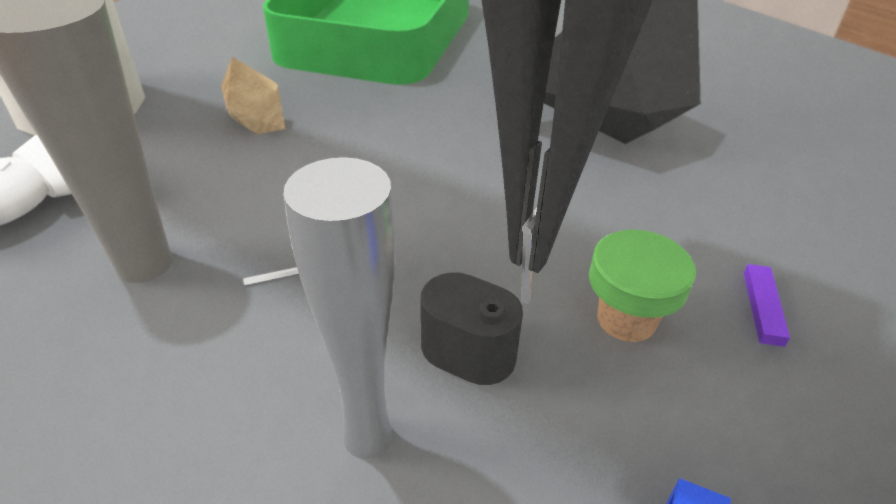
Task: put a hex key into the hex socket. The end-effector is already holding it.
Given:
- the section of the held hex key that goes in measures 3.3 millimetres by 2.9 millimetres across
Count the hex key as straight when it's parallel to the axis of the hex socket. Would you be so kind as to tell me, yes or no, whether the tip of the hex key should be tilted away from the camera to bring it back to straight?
No

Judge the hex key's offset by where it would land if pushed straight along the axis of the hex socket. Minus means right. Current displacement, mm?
-11 mm

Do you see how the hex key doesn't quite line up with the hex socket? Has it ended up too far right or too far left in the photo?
It's ended up too far right.

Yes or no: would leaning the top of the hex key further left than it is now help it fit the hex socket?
no

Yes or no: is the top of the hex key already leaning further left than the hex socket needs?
yes

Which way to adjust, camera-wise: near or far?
Near.

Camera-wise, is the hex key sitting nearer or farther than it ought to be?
farther
